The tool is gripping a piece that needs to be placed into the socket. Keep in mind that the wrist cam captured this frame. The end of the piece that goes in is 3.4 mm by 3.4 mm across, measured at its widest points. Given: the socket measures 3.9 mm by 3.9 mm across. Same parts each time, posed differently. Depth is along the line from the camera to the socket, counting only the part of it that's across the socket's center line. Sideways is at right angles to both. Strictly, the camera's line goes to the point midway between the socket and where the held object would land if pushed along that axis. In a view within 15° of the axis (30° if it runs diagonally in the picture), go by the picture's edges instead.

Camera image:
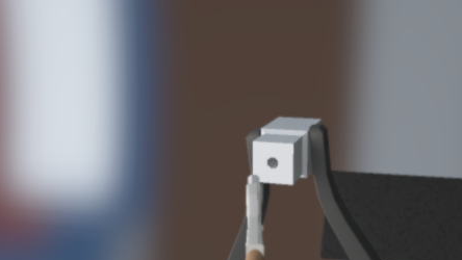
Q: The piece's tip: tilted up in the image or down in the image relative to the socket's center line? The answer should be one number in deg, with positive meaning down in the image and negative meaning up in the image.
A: -11
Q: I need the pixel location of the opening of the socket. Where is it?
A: (272, 163)

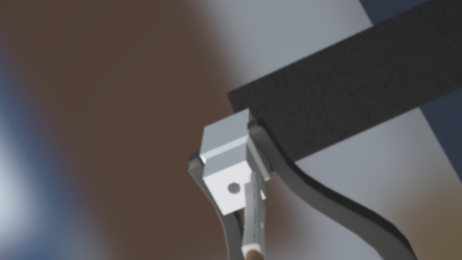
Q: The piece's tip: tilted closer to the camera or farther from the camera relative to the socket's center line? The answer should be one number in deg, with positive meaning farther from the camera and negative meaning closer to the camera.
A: -1
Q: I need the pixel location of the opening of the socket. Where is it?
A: (234, 188)

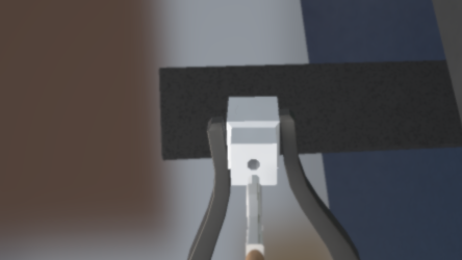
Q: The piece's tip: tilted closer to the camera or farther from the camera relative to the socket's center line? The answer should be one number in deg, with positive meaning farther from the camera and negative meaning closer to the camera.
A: 0
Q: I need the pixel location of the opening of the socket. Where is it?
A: (253, 164)

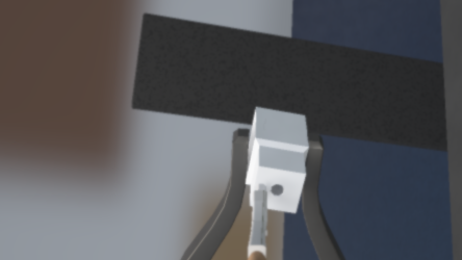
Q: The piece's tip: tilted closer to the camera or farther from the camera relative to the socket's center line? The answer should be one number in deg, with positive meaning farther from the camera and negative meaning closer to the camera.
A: 7
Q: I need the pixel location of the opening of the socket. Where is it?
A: (277, 190)

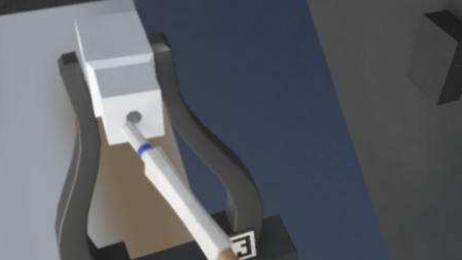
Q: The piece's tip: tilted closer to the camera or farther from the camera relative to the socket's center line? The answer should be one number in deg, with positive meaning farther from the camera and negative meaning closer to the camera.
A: -19
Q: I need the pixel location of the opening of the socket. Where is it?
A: (134, 117)

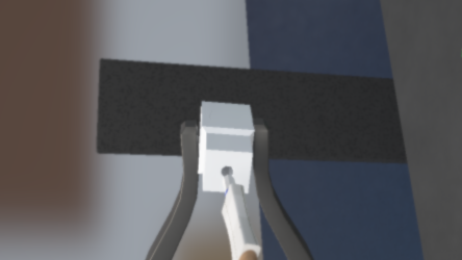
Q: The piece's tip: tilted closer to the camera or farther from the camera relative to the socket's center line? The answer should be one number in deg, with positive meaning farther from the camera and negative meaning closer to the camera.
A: 0
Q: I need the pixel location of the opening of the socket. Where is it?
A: (227, 171)

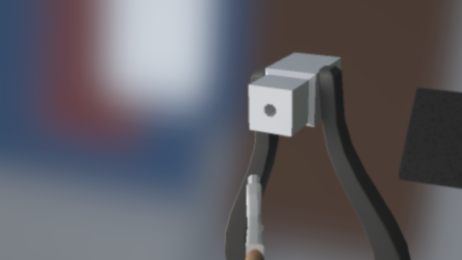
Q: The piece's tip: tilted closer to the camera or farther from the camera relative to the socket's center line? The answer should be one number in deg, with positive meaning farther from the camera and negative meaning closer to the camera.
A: 20
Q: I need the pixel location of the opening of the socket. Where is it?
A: (270, 110)

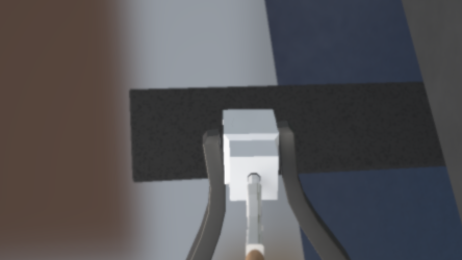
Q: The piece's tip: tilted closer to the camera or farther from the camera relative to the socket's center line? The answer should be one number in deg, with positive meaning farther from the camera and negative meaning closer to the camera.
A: -2
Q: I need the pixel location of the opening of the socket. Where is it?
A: (253, 178)
